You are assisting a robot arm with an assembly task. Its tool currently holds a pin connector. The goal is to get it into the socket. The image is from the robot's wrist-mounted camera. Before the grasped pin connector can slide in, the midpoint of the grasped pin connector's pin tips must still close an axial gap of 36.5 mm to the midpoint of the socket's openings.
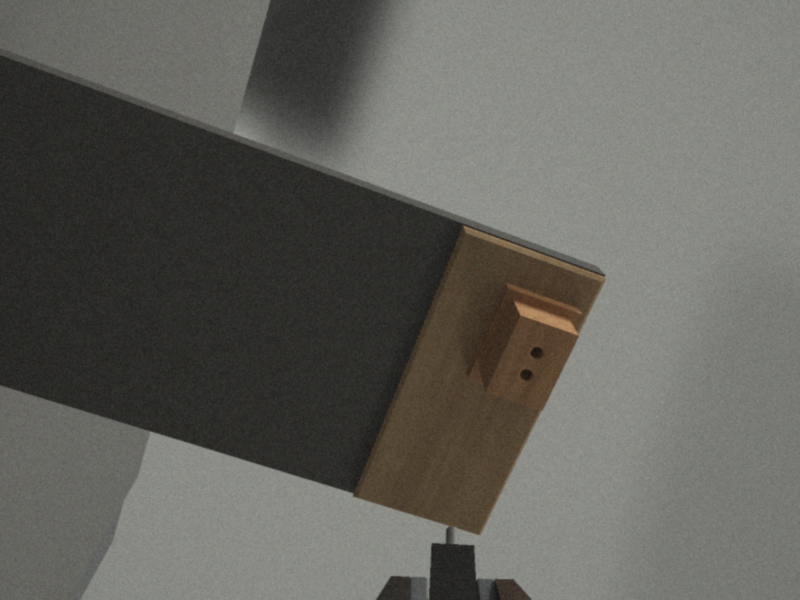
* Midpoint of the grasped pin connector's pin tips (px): [451, 546]
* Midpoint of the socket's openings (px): [531, 364]
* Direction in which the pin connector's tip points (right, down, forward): [0.07, -0.24, 0.97]
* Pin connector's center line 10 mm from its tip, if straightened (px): [457, 593]
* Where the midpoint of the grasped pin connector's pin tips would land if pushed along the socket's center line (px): [437, 427]
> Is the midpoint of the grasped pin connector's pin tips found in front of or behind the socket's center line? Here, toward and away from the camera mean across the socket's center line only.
Behind
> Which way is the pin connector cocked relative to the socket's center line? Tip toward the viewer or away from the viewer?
Away
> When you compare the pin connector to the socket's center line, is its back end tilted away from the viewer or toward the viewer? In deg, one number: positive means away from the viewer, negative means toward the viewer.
-7
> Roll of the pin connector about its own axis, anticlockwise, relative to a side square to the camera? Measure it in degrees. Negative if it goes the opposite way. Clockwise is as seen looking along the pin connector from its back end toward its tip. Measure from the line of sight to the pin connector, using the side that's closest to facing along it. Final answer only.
-2
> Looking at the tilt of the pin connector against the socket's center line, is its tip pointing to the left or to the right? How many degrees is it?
Right, 3 degrees
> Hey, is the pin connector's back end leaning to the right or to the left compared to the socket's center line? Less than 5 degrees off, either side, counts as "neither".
neither
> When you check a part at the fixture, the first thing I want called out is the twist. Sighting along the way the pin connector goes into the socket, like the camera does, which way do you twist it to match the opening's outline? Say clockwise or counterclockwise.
clockwise
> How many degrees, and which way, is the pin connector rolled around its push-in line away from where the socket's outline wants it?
20° counterclockwise.
